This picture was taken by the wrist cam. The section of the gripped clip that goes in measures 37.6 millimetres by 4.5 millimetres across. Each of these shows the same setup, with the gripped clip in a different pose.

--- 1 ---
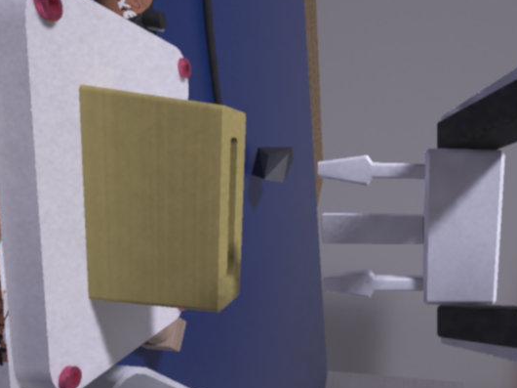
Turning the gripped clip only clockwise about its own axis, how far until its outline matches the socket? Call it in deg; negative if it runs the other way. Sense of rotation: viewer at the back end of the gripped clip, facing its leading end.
2

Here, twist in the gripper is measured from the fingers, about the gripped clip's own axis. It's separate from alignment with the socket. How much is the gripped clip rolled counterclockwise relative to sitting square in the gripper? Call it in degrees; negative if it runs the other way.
17

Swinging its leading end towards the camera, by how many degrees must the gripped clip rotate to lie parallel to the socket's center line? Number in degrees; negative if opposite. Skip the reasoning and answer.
2

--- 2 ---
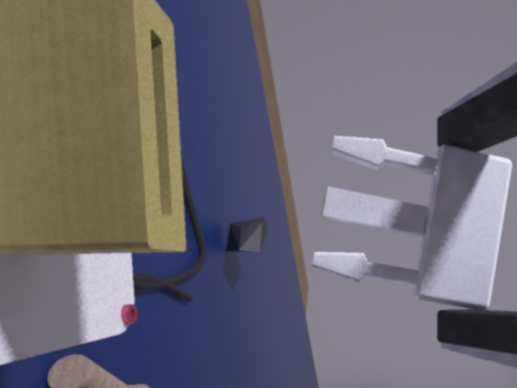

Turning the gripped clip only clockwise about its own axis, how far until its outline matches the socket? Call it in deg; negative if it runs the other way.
-3

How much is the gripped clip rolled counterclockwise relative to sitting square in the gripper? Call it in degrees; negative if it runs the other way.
0

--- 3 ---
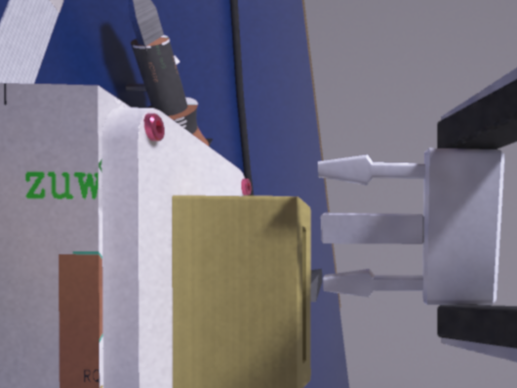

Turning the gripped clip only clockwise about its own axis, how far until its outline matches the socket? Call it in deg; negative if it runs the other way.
15

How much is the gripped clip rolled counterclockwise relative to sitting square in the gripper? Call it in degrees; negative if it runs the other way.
16

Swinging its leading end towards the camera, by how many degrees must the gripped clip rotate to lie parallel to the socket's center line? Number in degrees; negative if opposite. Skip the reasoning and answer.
0

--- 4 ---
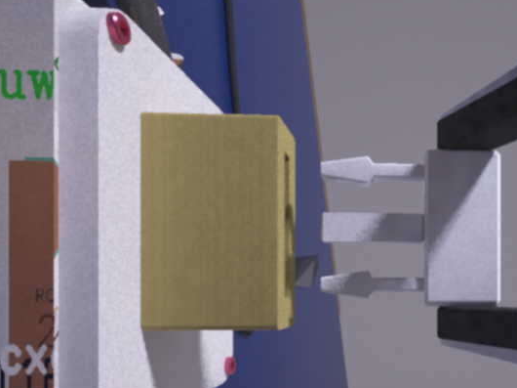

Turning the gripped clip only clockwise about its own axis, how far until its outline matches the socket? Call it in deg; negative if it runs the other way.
0

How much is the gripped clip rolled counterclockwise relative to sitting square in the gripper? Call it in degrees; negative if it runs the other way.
0

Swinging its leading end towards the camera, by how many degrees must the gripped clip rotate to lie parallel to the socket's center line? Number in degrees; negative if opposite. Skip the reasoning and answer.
0

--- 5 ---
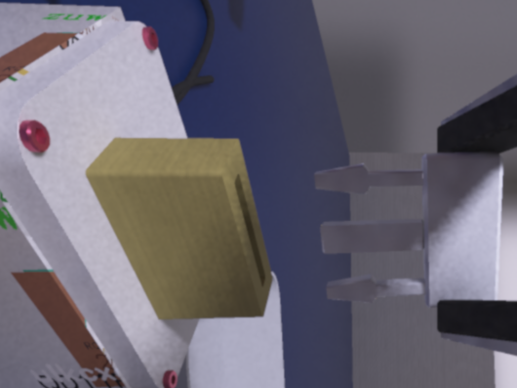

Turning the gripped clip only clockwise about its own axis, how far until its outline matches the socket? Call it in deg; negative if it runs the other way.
-21

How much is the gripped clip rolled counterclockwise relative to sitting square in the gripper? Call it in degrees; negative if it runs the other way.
22

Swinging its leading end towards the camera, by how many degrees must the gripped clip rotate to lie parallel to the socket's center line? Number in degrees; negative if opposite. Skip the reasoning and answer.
1

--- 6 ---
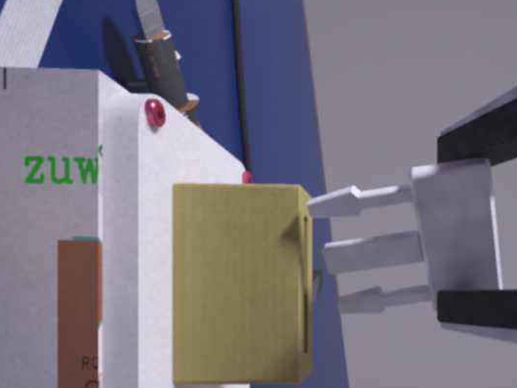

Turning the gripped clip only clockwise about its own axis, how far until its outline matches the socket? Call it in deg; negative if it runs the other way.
30

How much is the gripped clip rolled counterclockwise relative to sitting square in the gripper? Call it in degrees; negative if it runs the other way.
31

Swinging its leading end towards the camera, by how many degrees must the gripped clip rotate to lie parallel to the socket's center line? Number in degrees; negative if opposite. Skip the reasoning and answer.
8

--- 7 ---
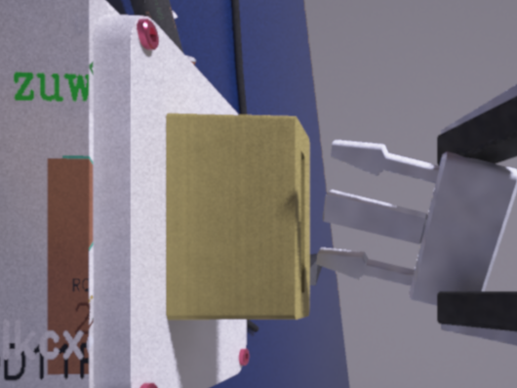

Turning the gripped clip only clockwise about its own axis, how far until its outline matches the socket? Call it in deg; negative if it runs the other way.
28

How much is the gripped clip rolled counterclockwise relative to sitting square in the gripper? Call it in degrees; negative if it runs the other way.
28

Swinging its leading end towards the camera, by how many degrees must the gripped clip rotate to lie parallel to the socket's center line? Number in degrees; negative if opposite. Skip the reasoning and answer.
2

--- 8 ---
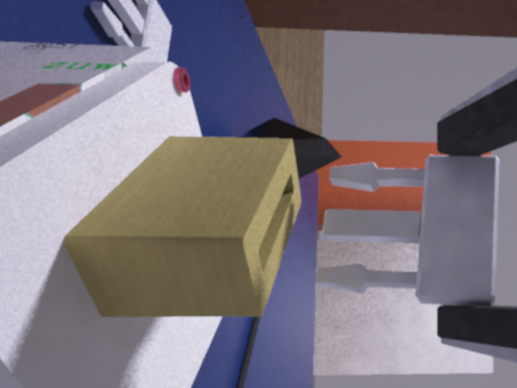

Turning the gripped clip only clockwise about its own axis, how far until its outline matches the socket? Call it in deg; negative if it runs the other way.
37

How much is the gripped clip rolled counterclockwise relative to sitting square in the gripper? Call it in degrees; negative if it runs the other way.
-15

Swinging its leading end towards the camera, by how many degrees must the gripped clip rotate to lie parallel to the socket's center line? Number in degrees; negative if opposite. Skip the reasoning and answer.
10
